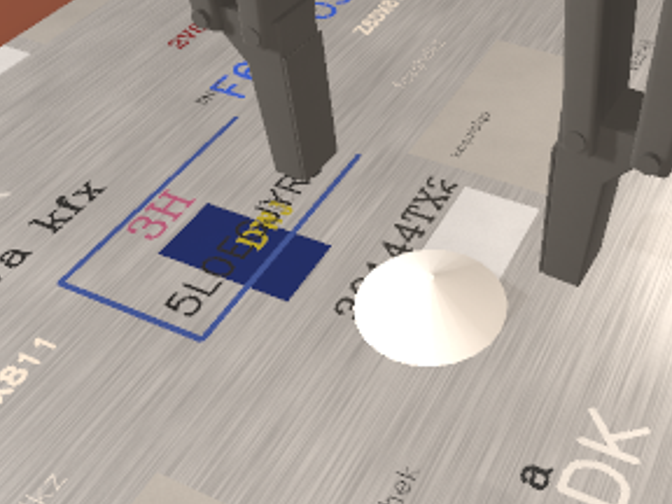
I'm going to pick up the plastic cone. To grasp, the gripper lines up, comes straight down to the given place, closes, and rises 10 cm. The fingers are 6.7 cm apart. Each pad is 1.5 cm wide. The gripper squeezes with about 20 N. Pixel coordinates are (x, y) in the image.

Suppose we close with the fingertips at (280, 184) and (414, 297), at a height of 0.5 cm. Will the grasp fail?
Yes.
